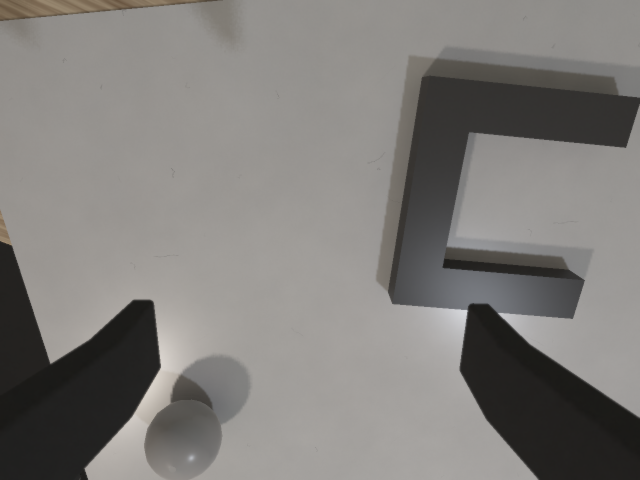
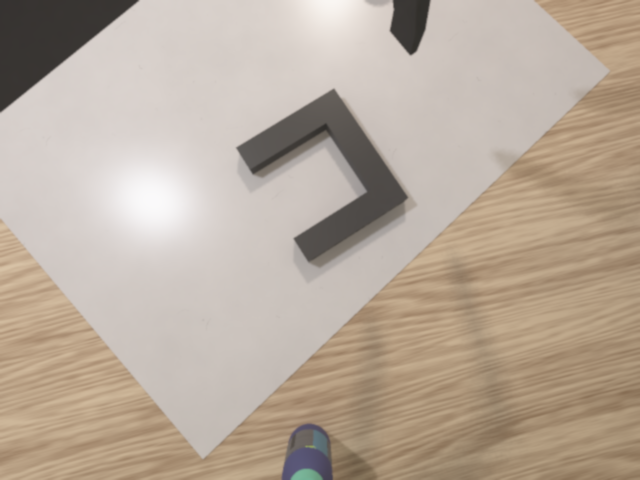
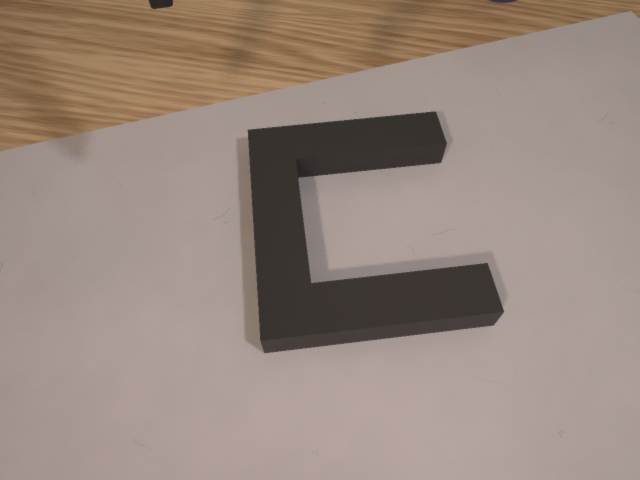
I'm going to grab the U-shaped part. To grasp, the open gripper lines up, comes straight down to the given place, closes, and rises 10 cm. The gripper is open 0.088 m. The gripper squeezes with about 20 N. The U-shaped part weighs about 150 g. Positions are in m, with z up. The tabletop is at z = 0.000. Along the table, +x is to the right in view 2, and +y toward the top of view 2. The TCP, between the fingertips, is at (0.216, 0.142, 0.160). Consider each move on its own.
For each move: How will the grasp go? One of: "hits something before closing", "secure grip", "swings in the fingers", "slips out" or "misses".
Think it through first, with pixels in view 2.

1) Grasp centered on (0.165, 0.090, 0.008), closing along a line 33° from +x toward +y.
Open fingertips: (324, 177) and (393, 133)
Their height above the table: 0.008 m
Way in: clear.
The fingers overlap it by 0.011 m from their tips.
Width at the pads: 0.027 m
Once gripped, the pads press on it head-on.
Weight: about 150 g
Center of mass: (331, 169), 0.035 m horizontally from the middle of where it's gripped
The pads can hold that.
Answer: secure grip

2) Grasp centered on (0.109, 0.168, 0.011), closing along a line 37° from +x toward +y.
Open fingertips: (273, 107) and (339, 60)
Their height above the table: 0.011 m
Way in: clear.
Between the pads: nothing. They close 0.008 m to the side of it.
Answer: misses

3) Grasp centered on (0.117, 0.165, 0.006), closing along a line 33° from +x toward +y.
Open fingertips: (279, 109) and (348, 67)
Their height above the table: 0.006 m
Way in: clear.
Between the pads: nothing. They close 0.005 m to the side of it.
Answer: misses

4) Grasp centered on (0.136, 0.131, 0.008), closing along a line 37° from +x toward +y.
Open fingertips: (298, 141) and (364, 94)
Their height above the table: 0.008 m
Way in: a finger hits the U-shaped part at (290, 130).
Answer: hits something before closing

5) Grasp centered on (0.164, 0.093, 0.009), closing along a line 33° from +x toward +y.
Open fingertips: (323, 173) and (392, 130)
Their height above the table: 0.009 m
Way in: clear.
The fingers overlap it by 0.010 m from their tips.
Width at the pads: 0.027 m
Once gripped, the pads press on it head-on.
Weight: about 150 g
Center of mass: (331, 169), 0.035 m horizontally from the middle of where it's gripped
The pads can hold that.
Answer: secure grip

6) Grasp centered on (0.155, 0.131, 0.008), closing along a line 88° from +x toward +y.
Open fingertips: (348, 158) and (350, 79)
Their height above the table: 0.008 m
Way in: a finger hits the U-shaped part at (359, 161).
Answer: hits something before closing
